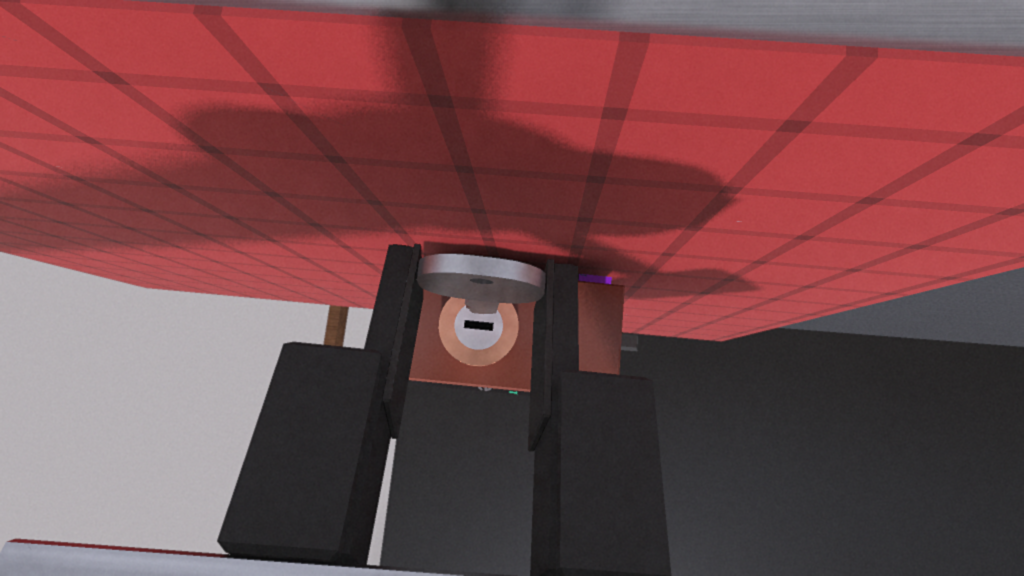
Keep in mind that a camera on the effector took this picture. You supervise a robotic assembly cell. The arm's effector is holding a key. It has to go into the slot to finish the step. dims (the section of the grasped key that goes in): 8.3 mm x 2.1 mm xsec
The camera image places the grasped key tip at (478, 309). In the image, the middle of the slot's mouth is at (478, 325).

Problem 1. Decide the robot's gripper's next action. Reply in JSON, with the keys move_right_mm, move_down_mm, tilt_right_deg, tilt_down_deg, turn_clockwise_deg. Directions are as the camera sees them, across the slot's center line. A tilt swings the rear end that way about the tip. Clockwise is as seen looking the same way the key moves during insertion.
{"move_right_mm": -0.4, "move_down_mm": 0.5, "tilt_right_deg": -2, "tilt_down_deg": 2, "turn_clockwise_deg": 0}
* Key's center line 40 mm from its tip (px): (482, 269)
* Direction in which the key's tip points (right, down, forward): [-0.09, 0.21, 0.97]
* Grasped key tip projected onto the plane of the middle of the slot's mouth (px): (480, 323)
